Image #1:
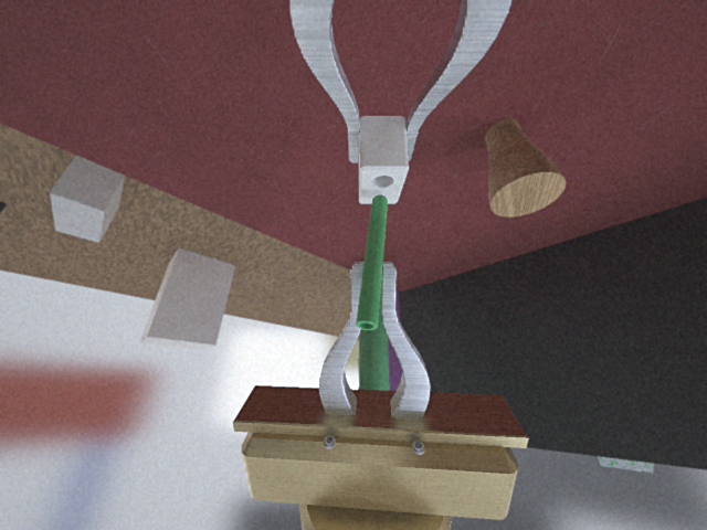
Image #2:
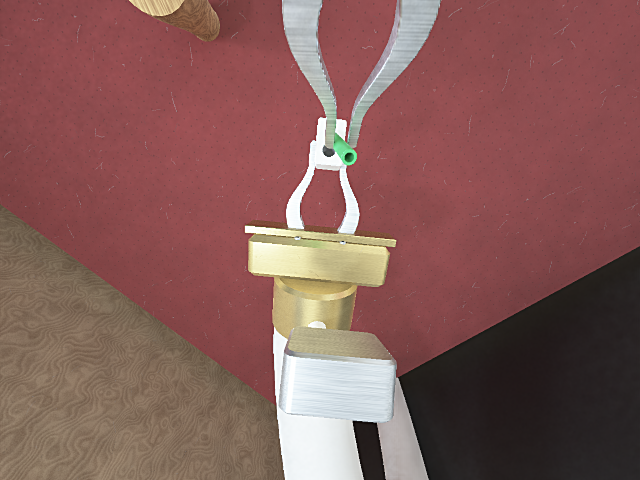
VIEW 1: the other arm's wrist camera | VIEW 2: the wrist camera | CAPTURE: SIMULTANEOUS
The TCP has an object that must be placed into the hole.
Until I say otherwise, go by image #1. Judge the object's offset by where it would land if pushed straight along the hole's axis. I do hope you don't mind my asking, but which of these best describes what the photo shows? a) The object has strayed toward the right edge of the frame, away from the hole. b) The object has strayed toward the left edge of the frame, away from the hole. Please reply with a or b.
b
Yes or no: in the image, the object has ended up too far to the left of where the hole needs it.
Yes
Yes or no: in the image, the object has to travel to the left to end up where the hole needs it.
No
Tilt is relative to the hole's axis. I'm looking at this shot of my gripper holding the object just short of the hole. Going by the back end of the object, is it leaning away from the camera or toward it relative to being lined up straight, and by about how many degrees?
Toward the camera, 23°
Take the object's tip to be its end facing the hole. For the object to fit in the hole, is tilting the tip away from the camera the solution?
No
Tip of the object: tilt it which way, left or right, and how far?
5° to the left
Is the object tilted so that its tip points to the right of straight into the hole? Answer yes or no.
yes
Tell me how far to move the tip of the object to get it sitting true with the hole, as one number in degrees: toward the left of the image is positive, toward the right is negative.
5°
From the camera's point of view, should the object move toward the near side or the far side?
Toward the near side.
